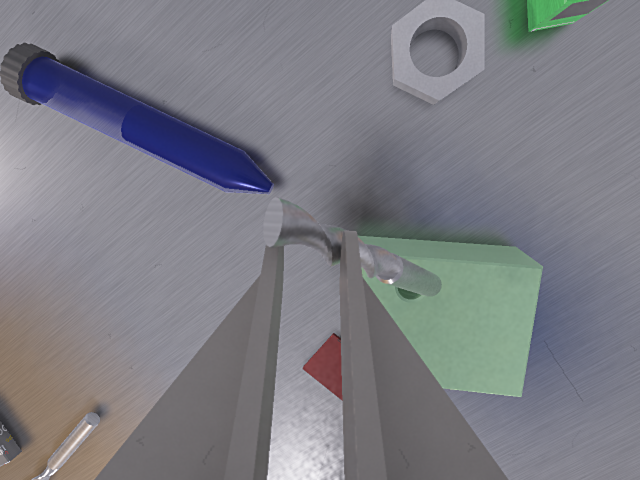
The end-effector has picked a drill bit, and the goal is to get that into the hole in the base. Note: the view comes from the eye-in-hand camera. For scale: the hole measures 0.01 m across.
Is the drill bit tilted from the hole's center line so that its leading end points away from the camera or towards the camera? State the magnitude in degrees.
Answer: Away, 29 degrees
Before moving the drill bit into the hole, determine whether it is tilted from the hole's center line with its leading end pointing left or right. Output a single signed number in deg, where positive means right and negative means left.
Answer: +14
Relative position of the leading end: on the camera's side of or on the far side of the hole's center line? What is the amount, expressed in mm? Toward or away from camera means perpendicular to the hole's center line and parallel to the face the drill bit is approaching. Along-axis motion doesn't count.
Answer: Camera's side, 3.6 mm
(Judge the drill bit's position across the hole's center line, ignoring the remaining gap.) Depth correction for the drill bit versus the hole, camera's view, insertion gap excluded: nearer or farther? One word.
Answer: farther
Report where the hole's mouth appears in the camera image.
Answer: (411, 287)
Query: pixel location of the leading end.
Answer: (430, 284)
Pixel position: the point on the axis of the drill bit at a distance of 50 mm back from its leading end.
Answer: (374, 262)
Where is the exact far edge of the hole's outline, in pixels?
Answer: (414, 299)
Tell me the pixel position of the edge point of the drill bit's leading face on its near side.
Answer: (428, 275)
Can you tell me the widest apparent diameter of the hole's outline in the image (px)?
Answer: 27 px
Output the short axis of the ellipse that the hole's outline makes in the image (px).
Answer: 25 px
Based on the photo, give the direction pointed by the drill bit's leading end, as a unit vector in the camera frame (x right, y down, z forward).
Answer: [0.49, 0.20, 0.85]
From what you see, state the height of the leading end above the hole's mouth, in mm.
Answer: 12.8 mm
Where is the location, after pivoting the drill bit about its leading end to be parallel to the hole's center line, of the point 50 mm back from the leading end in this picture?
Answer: (456, 354)
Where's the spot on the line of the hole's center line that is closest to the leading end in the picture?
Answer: (413, 299)
